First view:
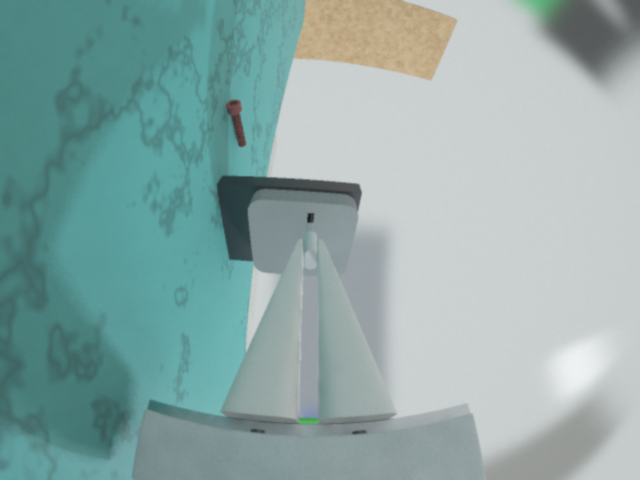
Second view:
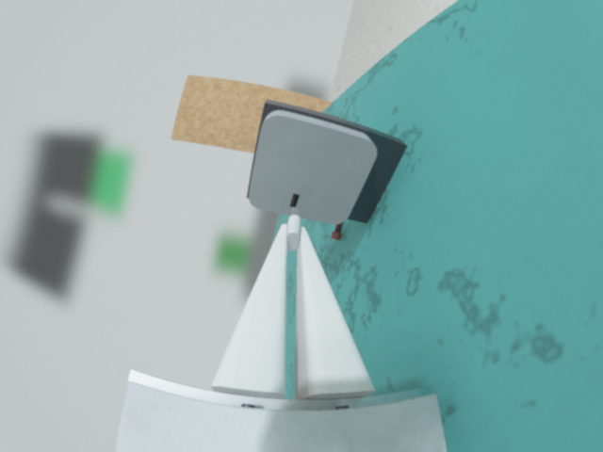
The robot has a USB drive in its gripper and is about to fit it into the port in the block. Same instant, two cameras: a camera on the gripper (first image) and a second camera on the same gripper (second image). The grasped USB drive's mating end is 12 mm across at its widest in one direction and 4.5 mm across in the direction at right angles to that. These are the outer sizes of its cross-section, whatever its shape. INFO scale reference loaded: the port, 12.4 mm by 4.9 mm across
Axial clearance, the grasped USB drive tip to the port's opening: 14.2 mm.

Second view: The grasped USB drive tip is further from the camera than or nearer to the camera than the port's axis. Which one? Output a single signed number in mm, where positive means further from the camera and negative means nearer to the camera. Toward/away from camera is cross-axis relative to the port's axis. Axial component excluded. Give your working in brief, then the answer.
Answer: The second view: tip at (294, 214), port at (294, 200)
The first view: tip at (309, 229), port at (310, 219)
Let g be the gap along the axis, d the offset away from the second view's camera, and s the offset to the right in the second view
s ≈ -0.2 mm
In the second view it looks 9.5 mm out along the axis: 0.56 g + 0.83 d = 9.5
In the first view it looks 6.8 mm out along the axis: 0.59 g - 0.8 d + 0.15 s = 6.8
Solving: g = 14.2 mm, d = 1.9 mm
Answer: +1.9
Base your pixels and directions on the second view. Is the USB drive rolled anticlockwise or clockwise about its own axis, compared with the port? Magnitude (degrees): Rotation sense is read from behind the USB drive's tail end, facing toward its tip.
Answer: anticlockwise, 3 deg
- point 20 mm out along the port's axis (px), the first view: (309, 237)
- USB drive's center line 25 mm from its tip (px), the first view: (310, 255)
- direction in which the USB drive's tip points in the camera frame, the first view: [-0.05, -0.65, 0.76]
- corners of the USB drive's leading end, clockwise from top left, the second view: (292, 206), (298, 207), (295, 221), (289, 219)
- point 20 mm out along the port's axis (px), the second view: (294, 216)
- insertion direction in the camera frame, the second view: [-0.02, -0.64, 0.77]
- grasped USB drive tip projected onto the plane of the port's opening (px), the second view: (294, 202)
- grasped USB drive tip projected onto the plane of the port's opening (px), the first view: (310, 217)
